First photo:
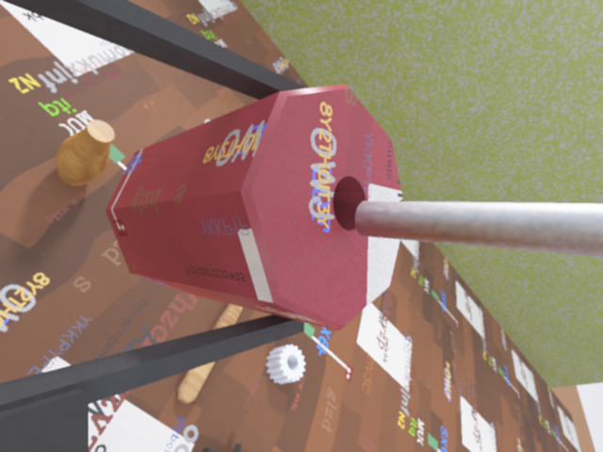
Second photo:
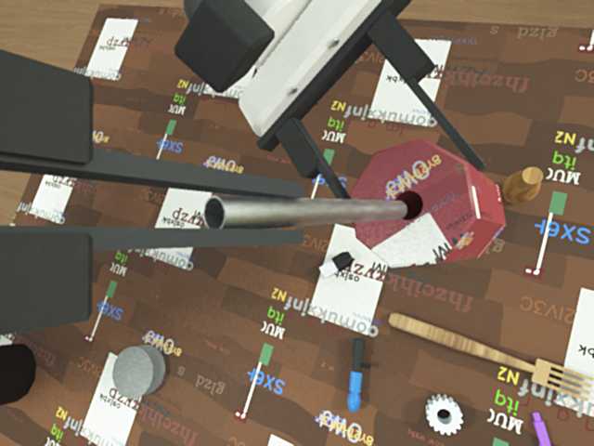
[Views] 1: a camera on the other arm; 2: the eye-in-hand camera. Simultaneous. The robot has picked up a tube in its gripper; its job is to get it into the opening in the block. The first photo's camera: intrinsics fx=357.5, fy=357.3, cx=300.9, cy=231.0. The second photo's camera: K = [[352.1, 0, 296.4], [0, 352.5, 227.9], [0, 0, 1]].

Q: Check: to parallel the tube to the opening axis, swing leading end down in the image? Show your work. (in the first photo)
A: Leading end at (364, 218)
30 mm back along its center line: (503, 225)
If it were straight, that would be at (501, 214)
The difference has a component of 11.9 px down in the image
At about 5.41 px/mm, that's 11.9 / 5.41 = 2.2 mm
Its back end leans asin(2.2 / 30) = 4° that way, so its leading end points up in the image
Answer: Yes
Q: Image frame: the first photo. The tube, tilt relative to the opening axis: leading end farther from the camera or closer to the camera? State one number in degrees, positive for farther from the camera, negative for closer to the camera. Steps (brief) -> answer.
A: Leading end at (364, 218)
30 mm back along its center line: (503, 225)
If it were straight, that would be at (501, 214)
The difference has a component of 2.4 px farther from the camera
At about 1.65 px/mm, that's 2.4 / 1.65 = 1.5 mm
Its back end leans asin(1.5 / 30) = 3° that way, so its leading end points closer to the camera
Answer: -3
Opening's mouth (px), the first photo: (350, 203)
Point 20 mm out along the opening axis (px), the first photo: (427, 198)
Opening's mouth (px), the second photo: (408, 205)
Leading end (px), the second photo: (398, 210)
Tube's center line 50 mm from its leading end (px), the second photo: (337, 211)
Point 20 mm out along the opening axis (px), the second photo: (390, 201)
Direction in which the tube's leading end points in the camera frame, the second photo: [0.64, -0.05, 0.77]
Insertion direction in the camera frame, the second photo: [0.62, 0.04, 0.79]
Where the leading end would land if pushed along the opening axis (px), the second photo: (401, 210)
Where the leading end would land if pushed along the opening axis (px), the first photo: (350, 219)
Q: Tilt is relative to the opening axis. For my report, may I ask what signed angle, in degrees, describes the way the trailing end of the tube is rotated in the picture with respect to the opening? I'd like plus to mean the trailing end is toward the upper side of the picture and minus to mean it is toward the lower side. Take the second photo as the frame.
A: -5°
